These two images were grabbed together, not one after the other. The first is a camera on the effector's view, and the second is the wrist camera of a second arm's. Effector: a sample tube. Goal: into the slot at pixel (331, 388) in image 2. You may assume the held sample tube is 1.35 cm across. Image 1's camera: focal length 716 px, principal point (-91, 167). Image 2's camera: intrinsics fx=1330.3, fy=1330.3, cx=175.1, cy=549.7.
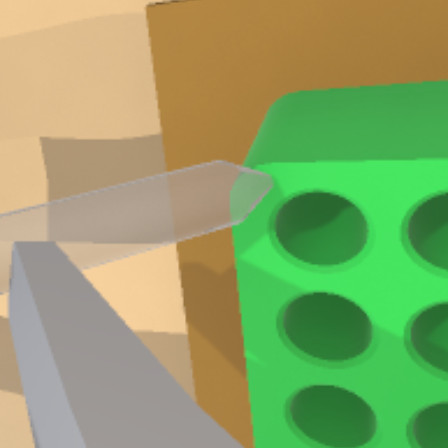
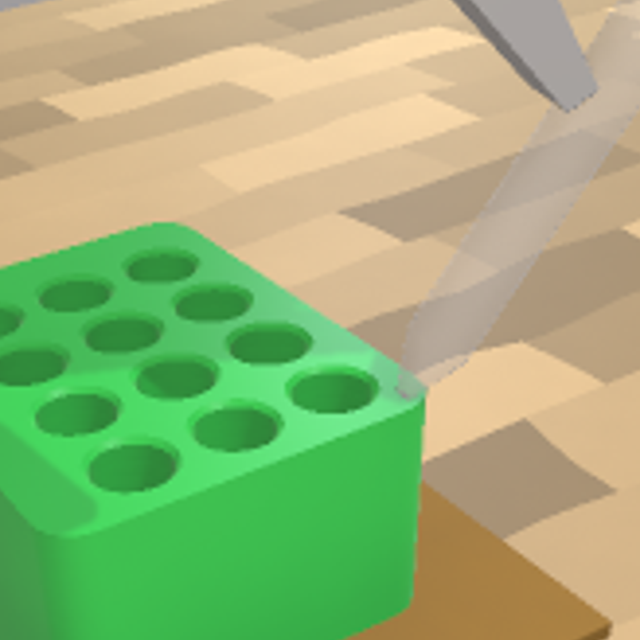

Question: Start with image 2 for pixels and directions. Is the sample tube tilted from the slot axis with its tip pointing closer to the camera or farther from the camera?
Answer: closer
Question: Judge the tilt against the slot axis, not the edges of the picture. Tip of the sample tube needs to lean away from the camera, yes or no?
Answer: Yes
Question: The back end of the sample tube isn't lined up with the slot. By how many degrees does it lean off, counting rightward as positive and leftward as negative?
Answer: +30°
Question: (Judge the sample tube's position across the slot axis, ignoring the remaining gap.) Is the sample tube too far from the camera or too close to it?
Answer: Too close to the camera, by 3.8 mm.
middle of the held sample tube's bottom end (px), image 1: (266, 181)
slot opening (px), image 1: (319, 231)
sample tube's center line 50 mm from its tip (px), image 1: (70, 234)
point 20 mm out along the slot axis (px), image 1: (310, 277)
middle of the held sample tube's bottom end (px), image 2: (403, 395)
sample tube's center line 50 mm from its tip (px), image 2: (550, 173)
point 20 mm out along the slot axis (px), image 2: (333, 300)
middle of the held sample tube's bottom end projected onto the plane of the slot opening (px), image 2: (403, 399)
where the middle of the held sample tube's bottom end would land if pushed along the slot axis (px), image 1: (267, 179)
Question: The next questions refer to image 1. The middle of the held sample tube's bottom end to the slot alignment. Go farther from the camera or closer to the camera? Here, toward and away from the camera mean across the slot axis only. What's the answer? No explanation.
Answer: farther
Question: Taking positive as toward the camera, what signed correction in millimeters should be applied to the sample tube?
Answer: -8.9 mm
